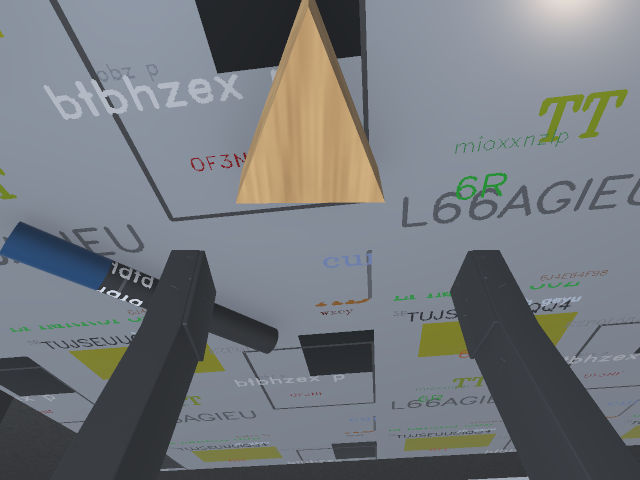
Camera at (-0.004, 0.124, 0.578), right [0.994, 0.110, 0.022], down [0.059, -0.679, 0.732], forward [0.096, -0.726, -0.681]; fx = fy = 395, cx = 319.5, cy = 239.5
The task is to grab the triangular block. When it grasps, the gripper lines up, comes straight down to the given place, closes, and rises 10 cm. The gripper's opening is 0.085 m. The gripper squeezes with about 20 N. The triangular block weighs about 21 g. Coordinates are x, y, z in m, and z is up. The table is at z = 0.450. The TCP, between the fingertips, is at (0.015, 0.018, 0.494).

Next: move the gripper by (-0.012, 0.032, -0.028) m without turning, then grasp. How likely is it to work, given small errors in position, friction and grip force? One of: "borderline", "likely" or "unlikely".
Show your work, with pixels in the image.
Open fingertips: (178, 140) and (436, 143)
Their height above the table: 0.015 m
Way in: clear.
The fingers overlap it by 0.005 m from their tips.
Width at the pads: 0.044 m
Once gripped, the pads press on it about 25° from head-on.
Weight: about 21 g
Center of mass: (309, 135), 0.000 m horizontally from the middle of where it's gripped
The pads can hold that.
Answer: likely
